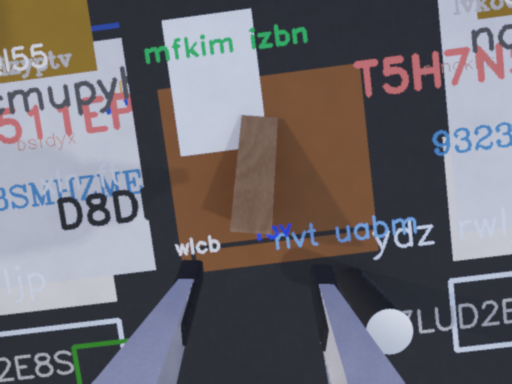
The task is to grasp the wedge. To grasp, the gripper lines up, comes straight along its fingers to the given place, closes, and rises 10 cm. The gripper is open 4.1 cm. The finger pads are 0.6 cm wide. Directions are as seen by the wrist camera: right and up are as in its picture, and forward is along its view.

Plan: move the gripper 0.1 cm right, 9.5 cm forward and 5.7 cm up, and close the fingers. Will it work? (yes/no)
no

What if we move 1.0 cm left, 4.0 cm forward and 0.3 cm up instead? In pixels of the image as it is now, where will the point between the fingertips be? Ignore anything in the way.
(237, 246)

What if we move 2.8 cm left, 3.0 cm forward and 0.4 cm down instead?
(197, 264)
